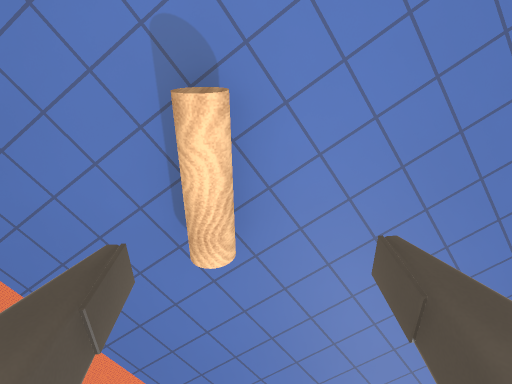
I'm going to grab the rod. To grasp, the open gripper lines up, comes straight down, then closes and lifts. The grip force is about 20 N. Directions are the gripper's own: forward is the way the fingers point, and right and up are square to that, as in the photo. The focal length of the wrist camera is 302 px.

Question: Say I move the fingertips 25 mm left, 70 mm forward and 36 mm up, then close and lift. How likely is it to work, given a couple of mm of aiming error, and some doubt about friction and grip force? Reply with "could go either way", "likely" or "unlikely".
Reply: likely
